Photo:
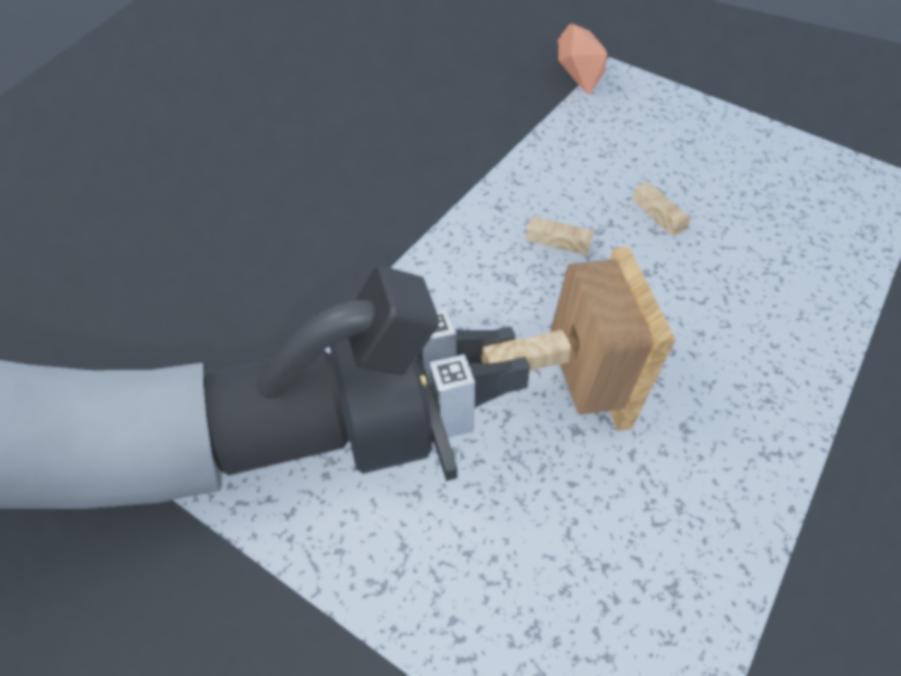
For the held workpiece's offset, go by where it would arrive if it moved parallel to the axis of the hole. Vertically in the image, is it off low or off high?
Low
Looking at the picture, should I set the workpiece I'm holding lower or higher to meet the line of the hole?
higher
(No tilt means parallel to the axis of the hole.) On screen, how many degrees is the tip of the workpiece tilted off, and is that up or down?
5°, up
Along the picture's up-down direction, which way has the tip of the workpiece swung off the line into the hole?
Upward
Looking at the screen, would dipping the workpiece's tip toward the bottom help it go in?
Yes
